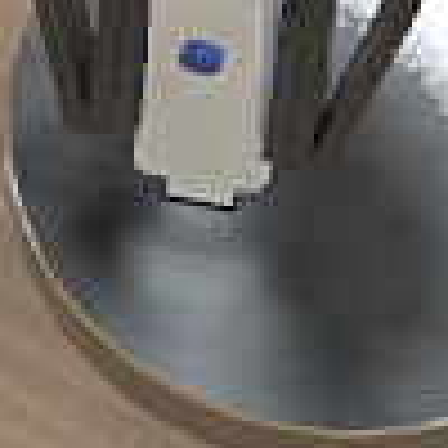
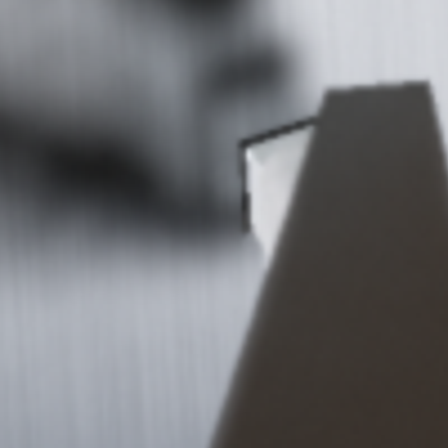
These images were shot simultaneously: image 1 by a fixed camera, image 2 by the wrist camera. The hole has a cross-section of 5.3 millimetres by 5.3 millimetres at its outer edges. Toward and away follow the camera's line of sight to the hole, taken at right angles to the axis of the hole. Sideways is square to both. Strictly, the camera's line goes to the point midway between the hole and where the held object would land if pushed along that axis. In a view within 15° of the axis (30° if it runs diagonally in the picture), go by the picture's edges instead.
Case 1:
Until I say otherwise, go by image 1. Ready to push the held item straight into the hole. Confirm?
Yes. It's lined up and straight, so push it straight in.
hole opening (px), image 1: (205, 173)
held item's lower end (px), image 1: (205, 172)
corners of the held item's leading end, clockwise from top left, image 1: (179, 138), (244, 149), (231, 207), (166, 195)
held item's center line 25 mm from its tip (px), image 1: (211, 16)
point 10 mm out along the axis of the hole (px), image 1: (207, 113)
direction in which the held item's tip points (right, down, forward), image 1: [0.06, 0.45, 0.89]
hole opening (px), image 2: (285, 172)
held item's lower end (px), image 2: (286, 173)
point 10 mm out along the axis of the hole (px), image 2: (353, 259)
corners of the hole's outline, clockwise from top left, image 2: (241, 143), (323, 116), (329, 201), (247, 230)
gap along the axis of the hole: 0 mm
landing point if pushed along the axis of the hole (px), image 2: (285, 172)
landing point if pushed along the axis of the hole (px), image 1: (205, 173)
